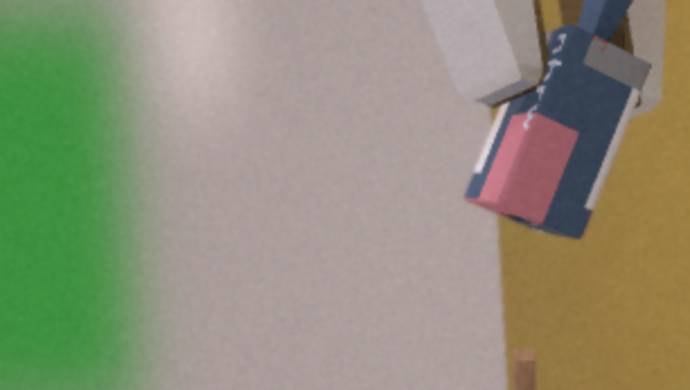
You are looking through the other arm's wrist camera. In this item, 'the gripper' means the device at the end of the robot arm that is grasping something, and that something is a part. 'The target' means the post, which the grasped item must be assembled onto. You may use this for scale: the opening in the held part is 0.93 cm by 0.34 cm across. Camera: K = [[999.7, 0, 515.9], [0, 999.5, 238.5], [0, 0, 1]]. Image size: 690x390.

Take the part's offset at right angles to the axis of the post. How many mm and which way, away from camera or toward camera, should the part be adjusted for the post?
2.4 mm toward the camera.
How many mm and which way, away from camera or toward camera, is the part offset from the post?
2.4 mm away from the camera.
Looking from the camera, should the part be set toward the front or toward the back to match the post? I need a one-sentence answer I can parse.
It should be set toward the front.
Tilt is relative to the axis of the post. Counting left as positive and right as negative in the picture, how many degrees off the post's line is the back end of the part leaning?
-22°
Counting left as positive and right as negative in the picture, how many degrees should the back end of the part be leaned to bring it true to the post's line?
22°
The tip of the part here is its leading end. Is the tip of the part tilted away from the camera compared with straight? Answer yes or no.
no
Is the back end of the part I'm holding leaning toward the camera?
No.
